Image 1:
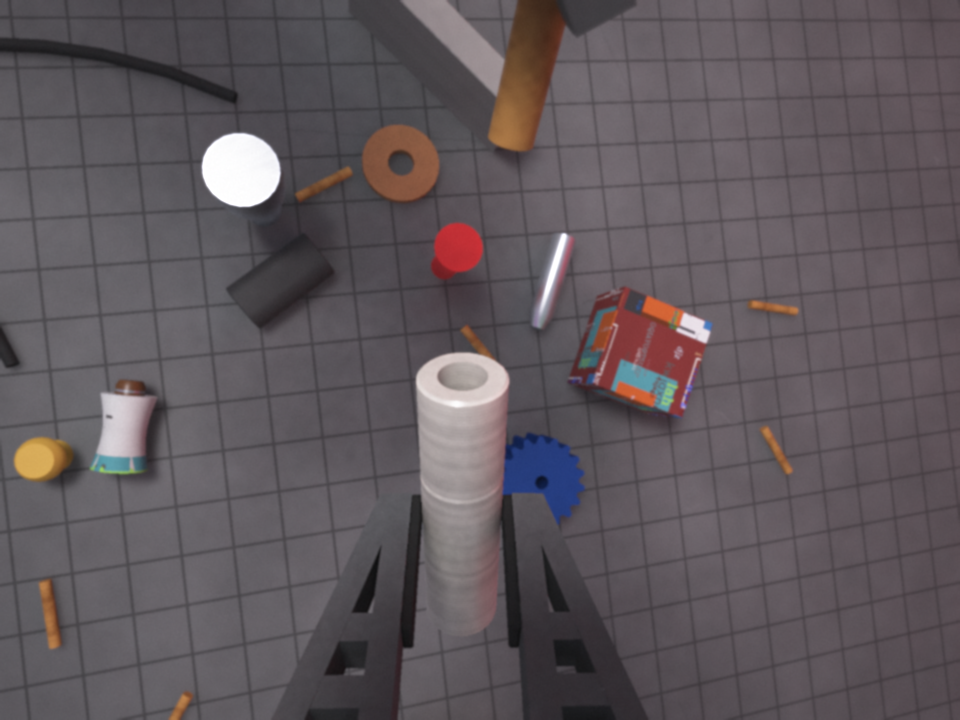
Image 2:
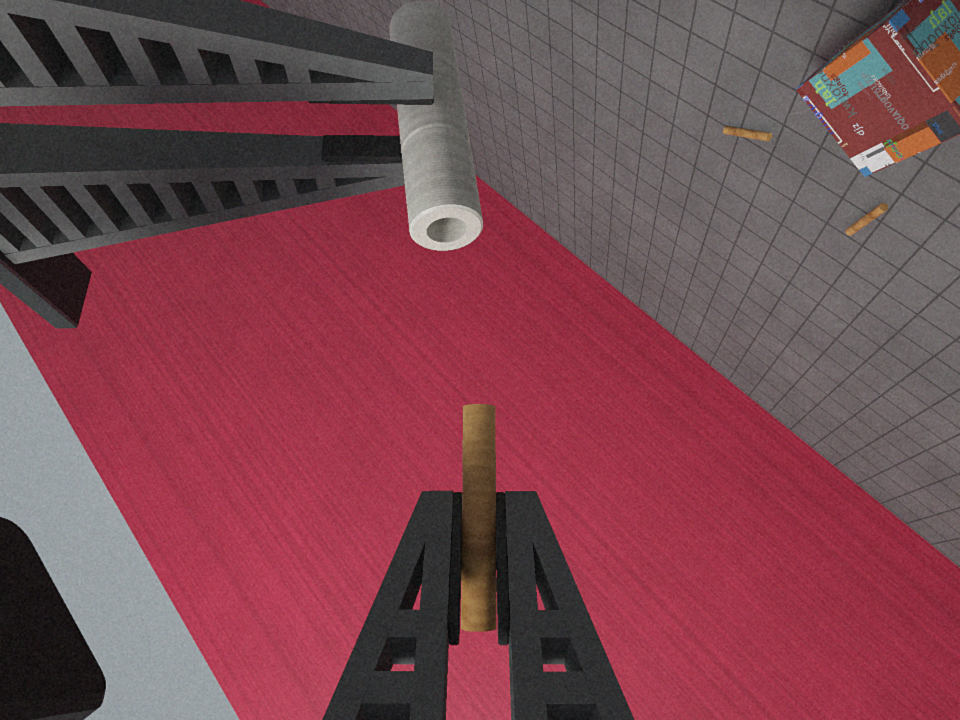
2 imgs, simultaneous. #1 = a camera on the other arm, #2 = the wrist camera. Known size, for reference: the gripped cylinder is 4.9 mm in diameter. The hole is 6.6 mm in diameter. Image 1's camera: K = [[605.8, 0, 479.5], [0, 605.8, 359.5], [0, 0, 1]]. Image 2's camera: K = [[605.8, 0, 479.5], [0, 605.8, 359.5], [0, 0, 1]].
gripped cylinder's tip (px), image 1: [510, 141]
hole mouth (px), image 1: [462, 375]
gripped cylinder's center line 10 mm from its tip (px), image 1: [535, 38]
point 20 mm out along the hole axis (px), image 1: [463, 227]
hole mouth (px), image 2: [446, 230]
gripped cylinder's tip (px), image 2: [479, 406]
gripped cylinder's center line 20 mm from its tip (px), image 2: [478, 546]
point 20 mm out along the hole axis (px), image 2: [461, 340]
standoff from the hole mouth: 29 mm
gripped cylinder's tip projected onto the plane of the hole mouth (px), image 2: [457, 247]
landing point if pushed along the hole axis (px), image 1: [500, 368]
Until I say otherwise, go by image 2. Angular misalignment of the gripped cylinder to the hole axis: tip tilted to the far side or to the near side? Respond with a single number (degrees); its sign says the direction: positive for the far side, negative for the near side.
-10
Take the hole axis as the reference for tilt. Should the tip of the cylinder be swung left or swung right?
It should be swung left.
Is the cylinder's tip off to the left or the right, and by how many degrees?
The right, 8°
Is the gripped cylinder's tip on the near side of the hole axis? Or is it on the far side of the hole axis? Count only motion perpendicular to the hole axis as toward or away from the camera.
far side
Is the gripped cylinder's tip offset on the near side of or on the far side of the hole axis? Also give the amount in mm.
5 mm to the far side
